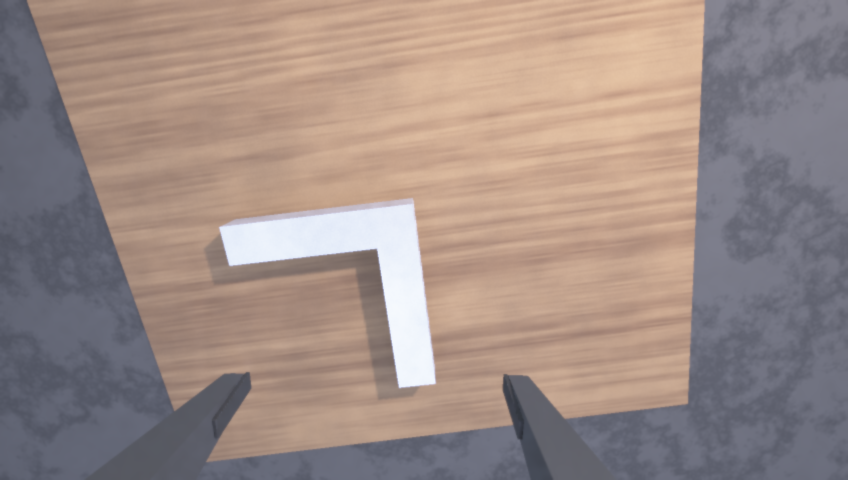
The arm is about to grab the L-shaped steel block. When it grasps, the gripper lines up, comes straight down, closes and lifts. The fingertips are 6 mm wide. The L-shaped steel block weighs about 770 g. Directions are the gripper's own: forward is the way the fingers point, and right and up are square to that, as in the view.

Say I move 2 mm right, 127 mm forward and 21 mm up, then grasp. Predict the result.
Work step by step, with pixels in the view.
Open fingertips: [338, 220] and [466, 221]
Their height above the table: 11 mm
Way in: a finger hits the L-shaped steel block at [334, 227].
Answer: A finger hits the L-shaped steel block on the way in.

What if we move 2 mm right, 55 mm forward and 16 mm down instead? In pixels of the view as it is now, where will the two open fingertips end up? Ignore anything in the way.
[309, 336] and [480, 338]

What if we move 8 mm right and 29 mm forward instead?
[303, 333] and [508, 334]

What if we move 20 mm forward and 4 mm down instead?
[275, 353] and [490, 355]
